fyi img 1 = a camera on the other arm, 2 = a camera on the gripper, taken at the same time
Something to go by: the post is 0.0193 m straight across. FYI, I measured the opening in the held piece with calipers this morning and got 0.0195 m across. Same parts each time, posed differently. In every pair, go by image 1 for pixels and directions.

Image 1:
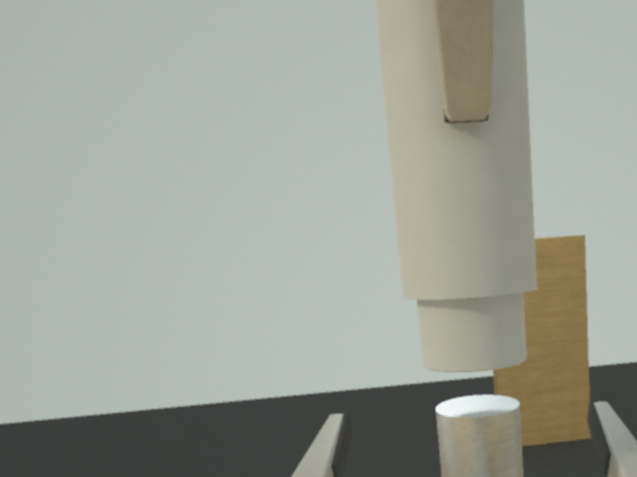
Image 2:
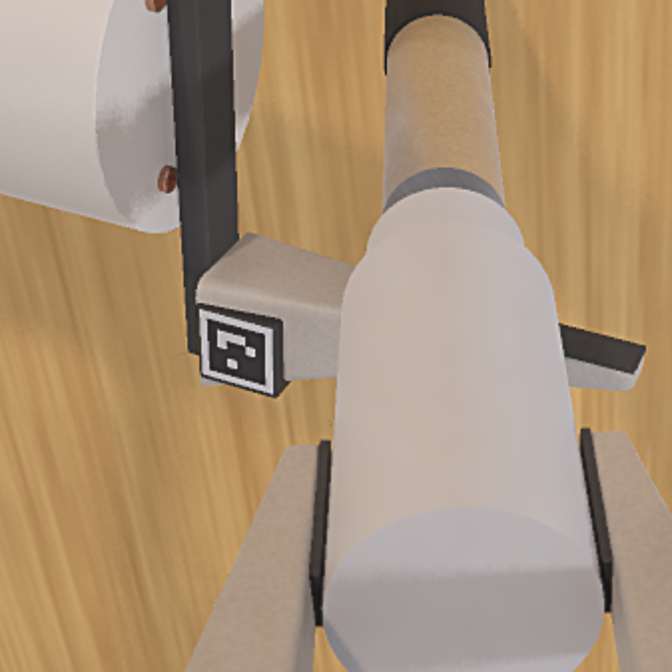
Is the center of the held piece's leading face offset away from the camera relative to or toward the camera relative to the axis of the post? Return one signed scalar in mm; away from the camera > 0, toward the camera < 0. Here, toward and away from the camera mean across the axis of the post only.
0.0

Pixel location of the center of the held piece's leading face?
(474, 361)

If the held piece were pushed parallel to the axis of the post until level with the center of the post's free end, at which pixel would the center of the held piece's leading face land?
(477, 405)

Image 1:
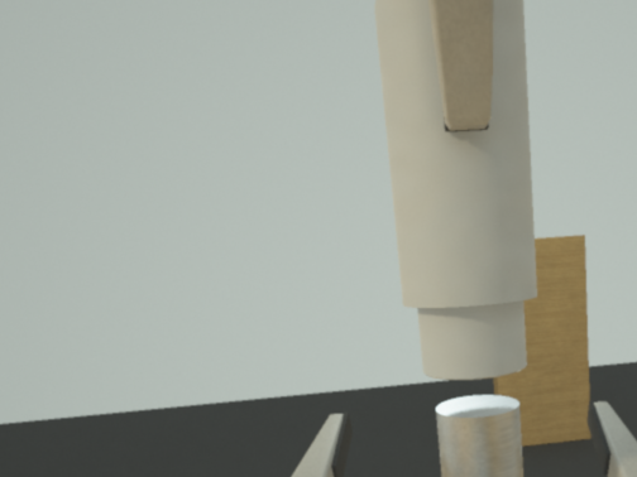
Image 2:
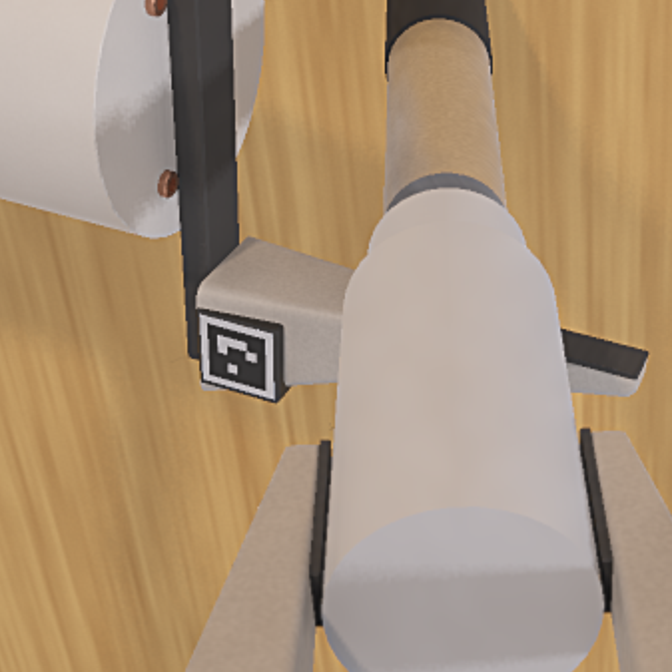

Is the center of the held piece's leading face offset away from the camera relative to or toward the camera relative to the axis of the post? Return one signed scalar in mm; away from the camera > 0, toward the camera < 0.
0.0

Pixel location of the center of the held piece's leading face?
(474, 368)

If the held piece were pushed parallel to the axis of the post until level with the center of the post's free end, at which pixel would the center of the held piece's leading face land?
(477, 405)

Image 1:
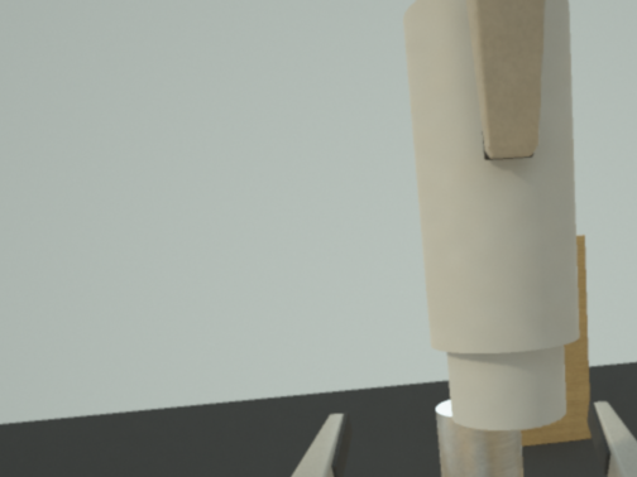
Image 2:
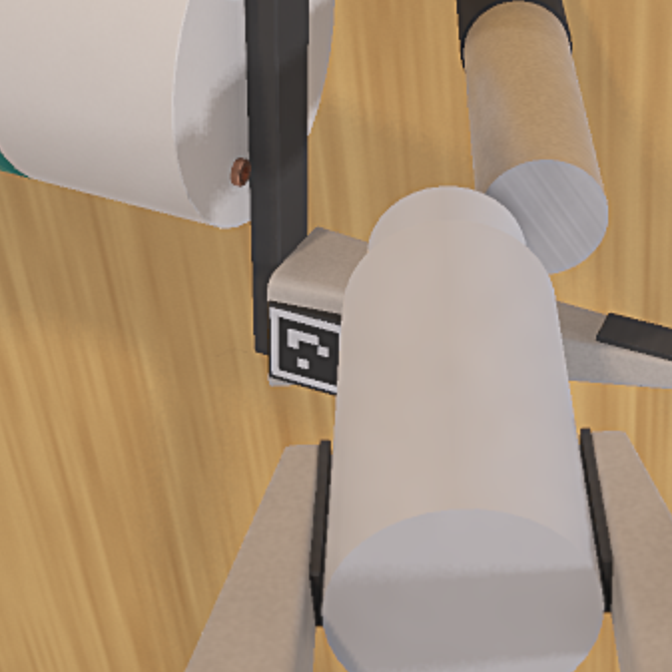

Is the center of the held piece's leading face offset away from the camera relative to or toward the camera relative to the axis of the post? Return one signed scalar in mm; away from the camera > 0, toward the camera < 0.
-13.6

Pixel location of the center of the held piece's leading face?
(508, 414)

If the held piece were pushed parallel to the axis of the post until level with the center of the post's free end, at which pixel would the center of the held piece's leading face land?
(509, 420)

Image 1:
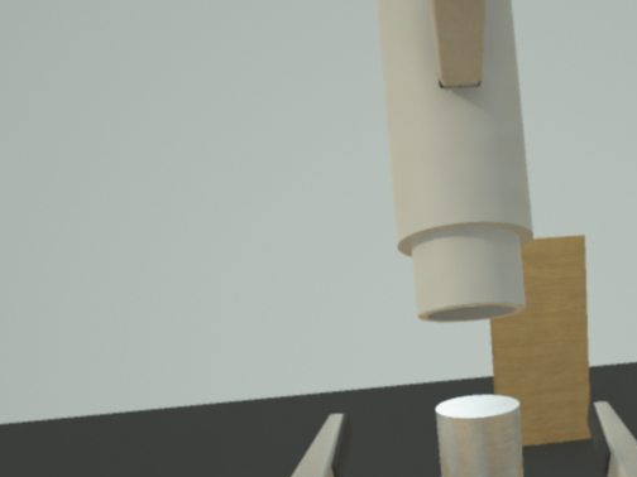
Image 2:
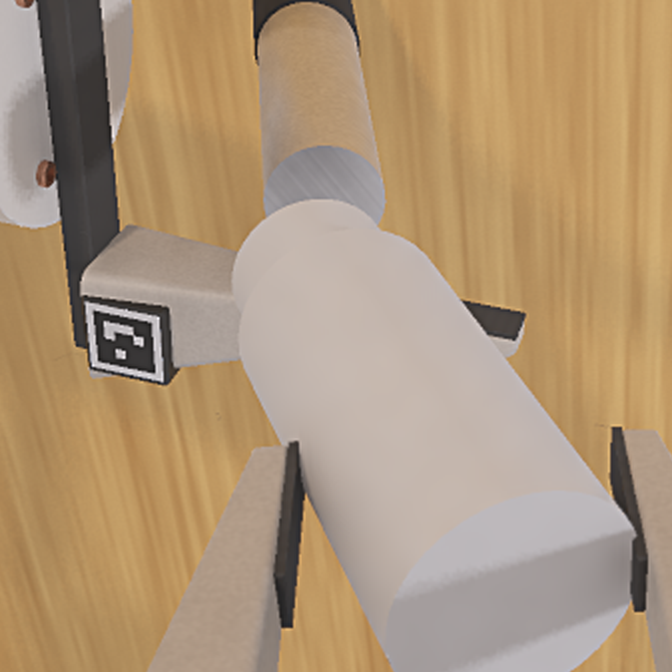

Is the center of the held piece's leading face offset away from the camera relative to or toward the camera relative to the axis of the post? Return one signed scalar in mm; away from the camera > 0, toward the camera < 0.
-3.2

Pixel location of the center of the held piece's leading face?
(471, 313)

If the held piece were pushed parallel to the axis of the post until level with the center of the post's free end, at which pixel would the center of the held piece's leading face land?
(478, 409)

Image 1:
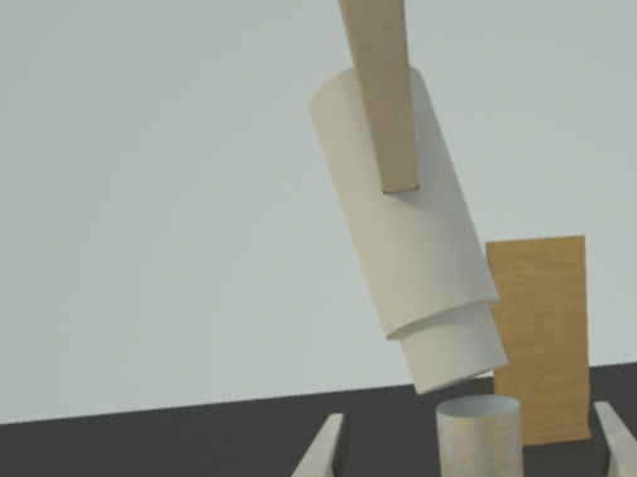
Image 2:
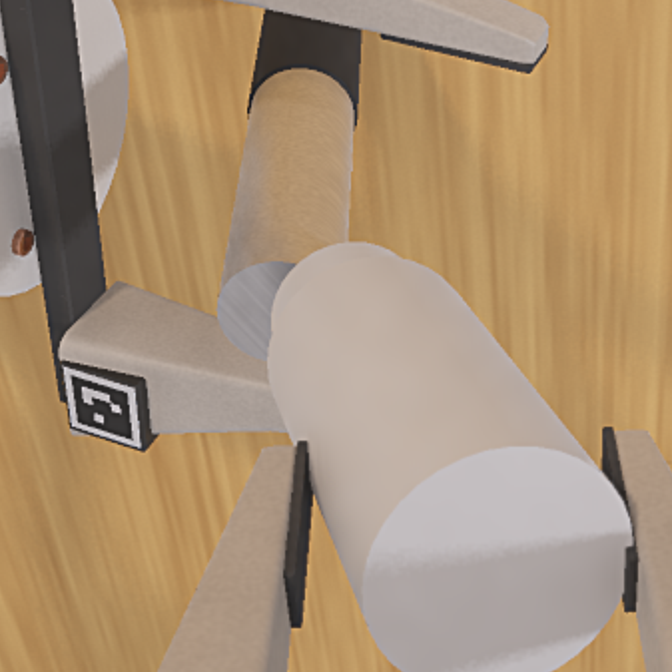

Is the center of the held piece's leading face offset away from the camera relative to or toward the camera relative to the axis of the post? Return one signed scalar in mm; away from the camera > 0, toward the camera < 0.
10.5

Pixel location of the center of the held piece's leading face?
(463, 379)

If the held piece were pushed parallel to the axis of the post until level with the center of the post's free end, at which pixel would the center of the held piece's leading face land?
(464, 395)
